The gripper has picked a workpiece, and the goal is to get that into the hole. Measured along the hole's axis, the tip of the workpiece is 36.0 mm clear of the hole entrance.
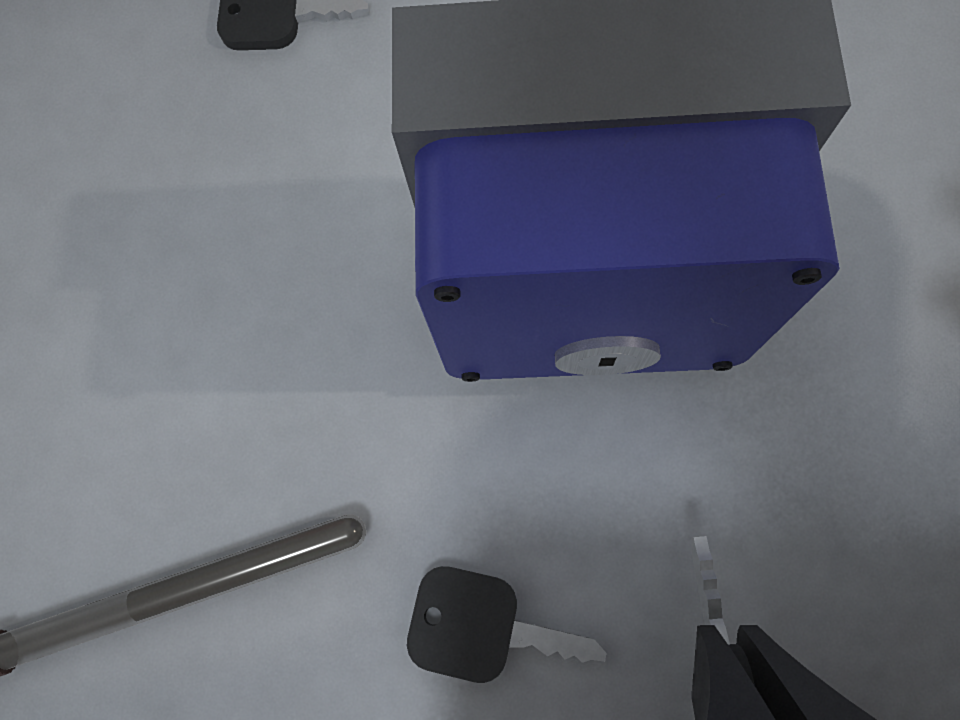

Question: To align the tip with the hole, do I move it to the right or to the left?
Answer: left
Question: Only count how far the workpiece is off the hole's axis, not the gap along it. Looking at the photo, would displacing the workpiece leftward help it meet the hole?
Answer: Yes
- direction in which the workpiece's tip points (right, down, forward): [-0.10, -0.94, 0.33]
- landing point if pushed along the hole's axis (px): (681, 372)
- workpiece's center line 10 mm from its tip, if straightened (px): (704, 586)
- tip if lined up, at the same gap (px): (621, 537)
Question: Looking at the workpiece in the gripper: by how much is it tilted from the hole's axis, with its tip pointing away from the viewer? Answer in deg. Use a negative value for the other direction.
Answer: 3
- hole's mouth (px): (607, 361)
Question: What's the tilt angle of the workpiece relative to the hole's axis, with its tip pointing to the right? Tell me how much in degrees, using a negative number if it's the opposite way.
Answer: -5
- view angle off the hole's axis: 75°
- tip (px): (698, 537)
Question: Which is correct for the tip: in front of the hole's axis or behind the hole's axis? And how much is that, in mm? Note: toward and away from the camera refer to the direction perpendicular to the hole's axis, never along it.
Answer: behind, 15 mm
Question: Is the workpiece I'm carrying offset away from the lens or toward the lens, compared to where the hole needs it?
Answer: It's offset away from the lens.
